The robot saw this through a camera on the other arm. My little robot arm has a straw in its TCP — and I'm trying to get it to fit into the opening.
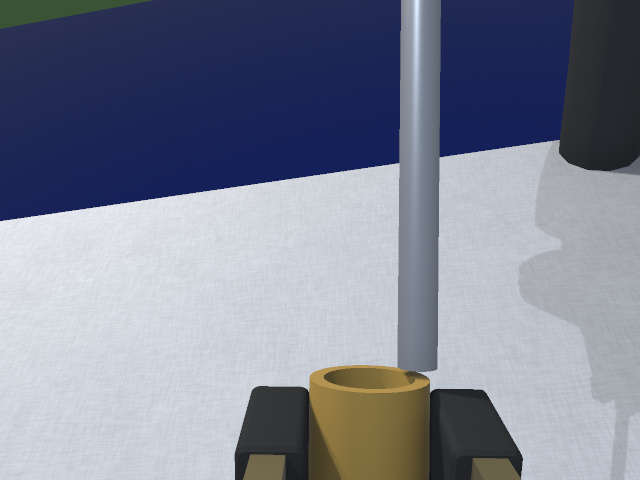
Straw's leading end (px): (417, 367)
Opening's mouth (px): (369, 377)
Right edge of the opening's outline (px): (415, 379)
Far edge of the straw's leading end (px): (416, 363)
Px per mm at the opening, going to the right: 6.9
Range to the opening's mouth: 8.4 cm
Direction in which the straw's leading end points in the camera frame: [-0.01, 1.00, -0.02]
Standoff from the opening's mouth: 1 mm
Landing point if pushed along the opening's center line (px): (417, 374)
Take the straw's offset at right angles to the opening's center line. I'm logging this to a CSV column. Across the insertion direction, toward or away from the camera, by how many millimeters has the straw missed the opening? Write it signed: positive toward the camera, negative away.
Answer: -3
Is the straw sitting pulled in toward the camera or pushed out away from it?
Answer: Pushed out away from the camera, 3 mm.
